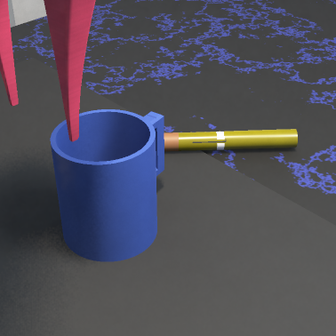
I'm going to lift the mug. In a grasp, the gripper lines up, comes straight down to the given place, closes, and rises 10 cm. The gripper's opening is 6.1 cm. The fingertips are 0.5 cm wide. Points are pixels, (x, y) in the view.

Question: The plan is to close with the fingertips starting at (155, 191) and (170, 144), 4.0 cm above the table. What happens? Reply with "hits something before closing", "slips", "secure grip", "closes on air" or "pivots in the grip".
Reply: hits something before closing
